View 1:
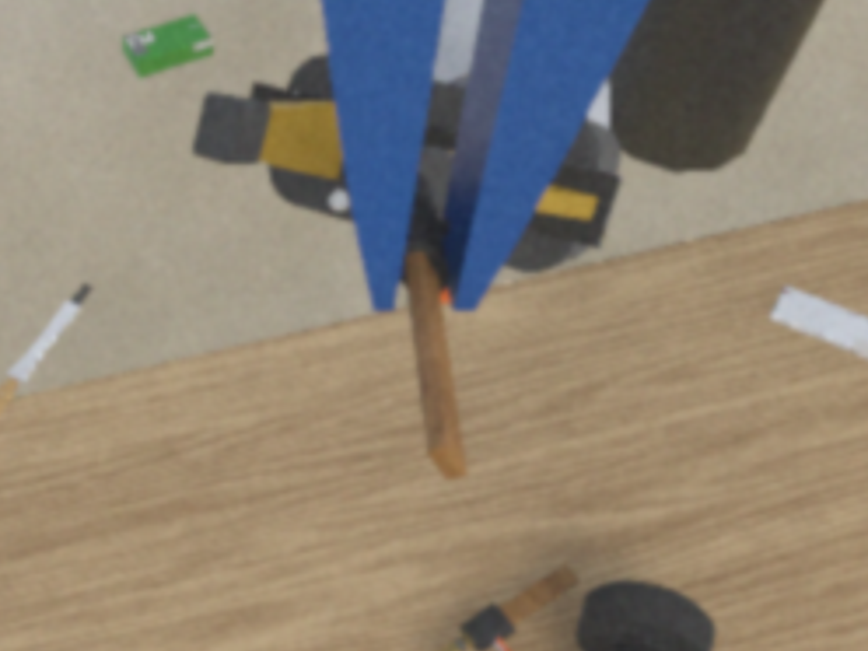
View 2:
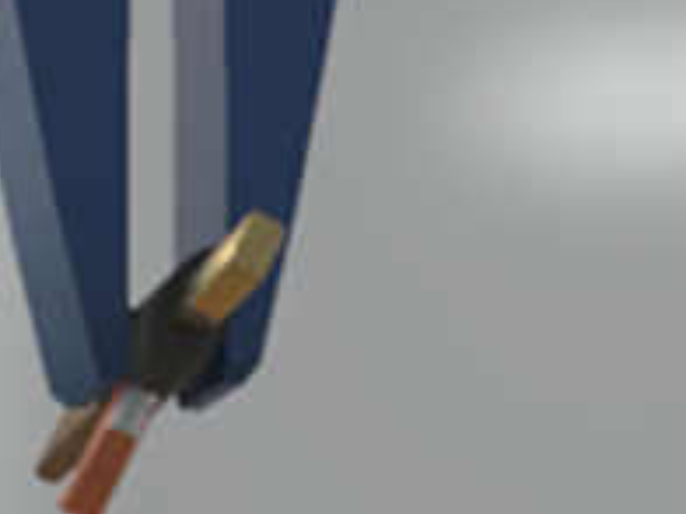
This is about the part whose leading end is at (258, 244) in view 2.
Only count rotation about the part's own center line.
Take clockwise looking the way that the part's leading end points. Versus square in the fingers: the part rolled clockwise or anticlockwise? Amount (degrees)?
27° anticlockwise
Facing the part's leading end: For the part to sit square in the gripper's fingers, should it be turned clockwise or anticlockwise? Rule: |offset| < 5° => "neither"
Anticlockwise
